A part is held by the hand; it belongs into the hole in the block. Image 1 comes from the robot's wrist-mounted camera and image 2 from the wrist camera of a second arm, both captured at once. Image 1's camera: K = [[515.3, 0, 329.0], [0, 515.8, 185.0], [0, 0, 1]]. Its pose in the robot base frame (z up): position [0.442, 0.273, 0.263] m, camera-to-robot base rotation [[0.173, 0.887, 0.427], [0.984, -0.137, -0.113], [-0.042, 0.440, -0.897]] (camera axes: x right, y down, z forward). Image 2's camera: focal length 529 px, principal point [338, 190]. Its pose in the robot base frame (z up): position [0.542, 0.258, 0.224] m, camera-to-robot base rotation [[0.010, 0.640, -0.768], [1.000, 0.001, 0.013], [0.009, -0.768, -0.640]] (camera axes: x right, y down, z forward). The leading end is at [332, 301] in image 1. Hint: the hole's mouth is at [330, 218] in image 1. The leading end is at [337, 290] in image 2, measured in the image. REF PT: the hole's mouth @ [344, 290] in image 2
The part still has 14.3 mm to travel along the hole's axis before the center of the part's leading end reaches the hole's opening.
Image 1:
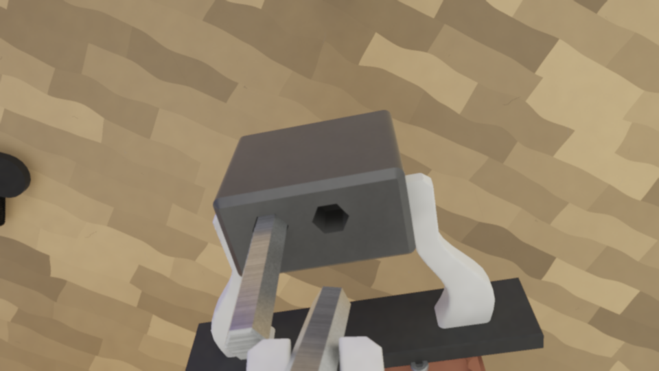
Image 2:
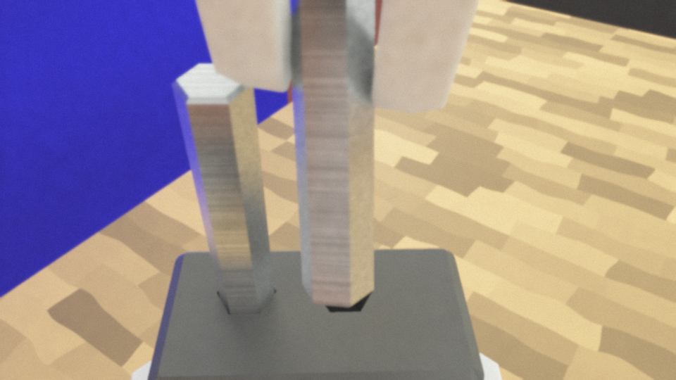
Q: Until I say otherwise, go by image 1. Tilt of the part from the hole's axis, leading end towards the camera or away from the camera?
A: away
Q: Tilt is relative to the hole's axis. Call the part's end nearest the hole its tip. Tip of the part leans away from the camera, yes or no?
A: Yes
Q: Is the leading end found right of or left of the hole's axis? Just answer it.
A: right
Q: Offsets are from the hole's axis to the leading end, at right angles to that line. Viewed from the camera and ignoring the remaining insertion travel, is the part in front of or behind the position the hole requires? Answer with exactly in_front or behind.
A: behind
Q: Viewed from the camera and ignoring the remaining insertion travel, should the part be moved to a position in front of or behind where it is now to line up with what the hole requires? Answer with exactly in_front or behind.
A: in_front
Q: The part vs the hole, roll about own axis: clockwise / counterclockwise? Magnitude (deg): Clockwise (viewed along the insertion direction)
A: 12° clockwise
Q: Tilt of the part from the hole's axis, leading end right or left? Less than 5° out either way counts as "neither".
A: right
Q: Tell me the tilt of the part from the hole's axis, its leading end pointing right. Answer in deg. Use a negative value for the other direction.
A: +6
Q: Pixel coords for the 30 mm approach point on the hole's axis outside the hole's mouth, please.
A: [327, 319]
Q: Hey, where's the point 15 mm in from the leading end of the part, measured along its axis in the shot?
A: [322, 333]
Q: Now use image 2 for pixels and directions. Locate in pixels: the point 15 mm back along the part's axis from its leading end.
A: [334, 154]
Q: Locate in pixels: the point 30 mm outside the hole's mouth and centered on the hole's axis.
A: [352, 109]
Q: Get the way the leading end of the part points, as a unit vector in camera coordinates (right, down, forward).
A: [0.02, 0.93, 0.37]
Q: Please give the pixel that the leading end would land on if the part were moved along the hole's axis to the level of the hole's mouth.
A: [335, 359]
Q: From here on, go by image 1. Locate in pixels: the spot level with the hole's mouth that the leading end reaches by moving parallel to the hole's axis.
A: [333, 258]
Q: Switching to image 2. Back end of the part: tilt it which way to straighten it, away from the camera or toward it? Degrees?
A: Toward the camera, 22°
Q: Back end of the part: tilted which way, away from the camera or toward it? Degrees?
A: Away from the camera, 22°
